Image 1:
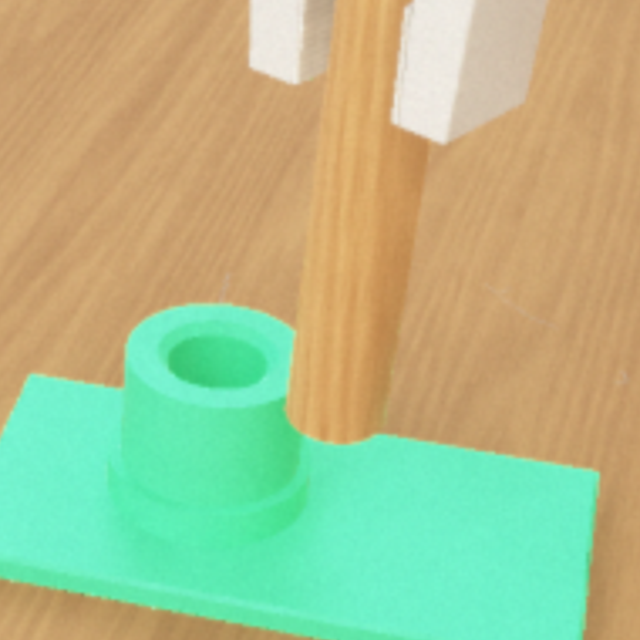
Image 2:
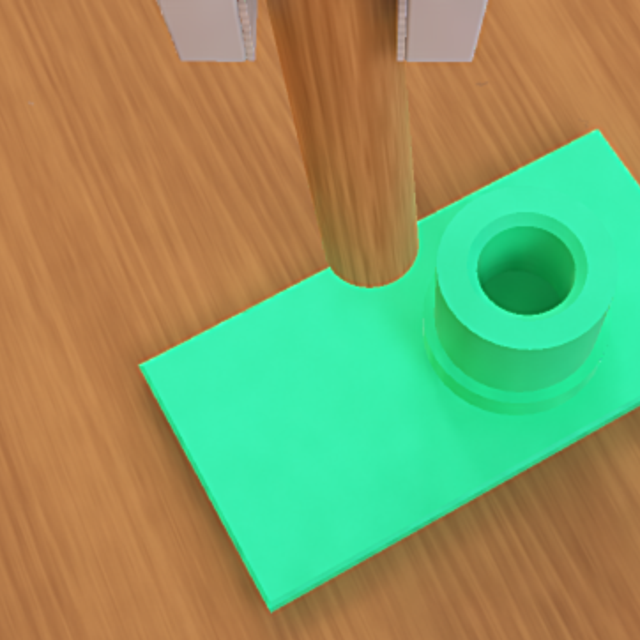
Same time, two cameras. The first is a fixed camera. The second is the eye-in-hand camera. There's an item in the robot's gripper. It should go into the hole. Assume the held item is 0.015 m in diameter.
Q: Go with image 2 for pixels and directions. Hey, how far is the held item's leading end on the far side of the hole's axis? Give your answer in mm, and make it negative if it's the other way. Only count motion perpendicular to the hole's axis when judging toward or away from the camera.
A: 0.4
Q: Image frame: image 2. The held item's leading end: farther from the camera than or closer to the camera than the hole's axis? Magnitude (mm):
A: Farther, 0.4 mm
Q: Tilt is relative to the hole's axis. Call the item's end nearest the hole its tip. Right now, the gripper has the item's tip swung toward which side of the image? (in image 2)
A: Right
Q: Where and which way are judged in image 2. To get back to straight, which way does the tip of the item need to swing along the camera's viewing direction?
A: Away from the camera
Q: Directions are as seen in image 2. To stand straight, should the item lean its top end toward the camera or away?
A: toward
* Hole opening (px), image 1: [218, 354]
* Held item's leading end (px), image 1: [335, 412]
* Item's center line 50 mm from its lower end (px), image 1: [376, 125]
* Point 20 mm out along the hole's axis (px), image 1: [227, 245]
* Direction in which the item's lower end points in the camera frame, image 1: [-0.03, 0.79, 0.62]
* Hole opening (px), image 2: [527, 265]
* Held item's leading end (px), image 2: [371, 245]
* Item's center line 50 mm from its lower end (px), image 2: [338, 31]
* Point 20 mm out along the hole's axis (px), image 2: [540, 202]
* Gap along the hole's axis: 2.9 mm
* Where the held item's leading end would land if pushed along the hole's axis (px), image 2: [371, 253]
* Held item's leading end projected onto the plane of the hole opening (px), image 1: [333, 427]
